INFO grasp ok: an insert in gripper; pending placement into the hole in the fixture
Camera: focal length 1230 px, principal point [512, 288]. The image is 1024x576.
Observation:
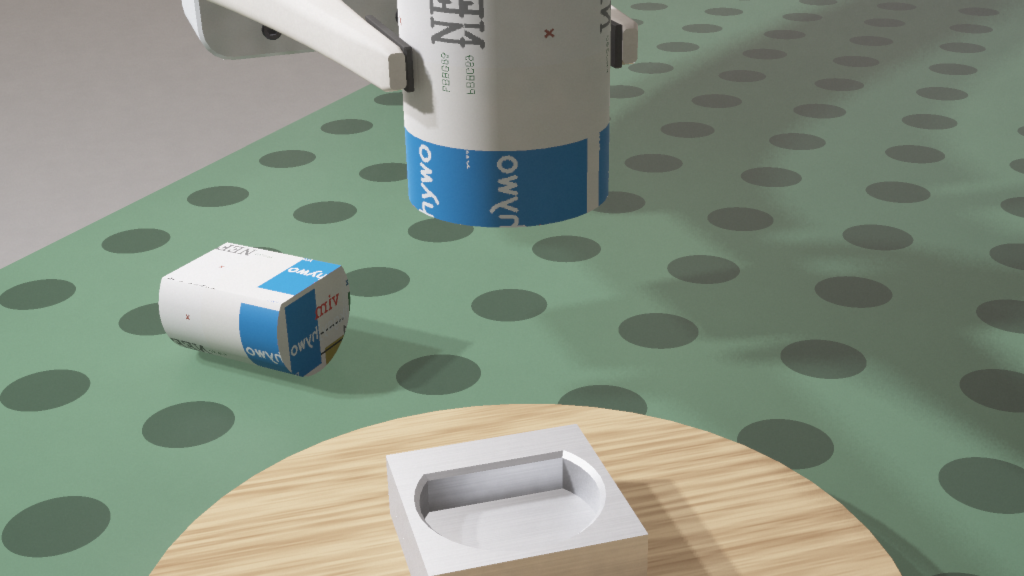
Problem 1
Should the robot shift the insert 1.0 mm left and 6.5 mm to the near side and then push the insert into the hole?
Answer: Not yet. That move goes the wrong way. Roll the insert 4° clockwise, as seen from its top. Shift the insert 1.0 mm left and 6.5 mm to the far side. Then guide it straight in.
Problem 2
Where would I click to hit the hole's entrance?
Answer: [509, 492]
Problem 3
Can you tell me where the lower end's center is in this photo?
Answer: [508, 190]
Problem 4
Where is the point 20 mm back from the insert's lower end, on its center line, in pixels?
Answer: [505, 71]
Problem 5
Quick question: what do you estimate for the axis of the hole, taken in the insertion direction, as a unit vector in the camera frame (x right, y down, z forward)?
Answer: [0.02, 0.91, 0.42]
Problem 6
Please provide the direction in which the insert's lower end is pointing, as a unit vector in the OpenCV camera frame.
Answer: [0.02, 0.91, 0.42]
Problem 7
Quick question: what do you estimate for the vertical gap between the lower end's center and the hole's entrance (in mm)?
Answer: 63.6
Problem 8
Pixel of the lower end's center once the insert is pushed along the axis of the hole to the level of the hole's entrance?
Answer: [515, 512]
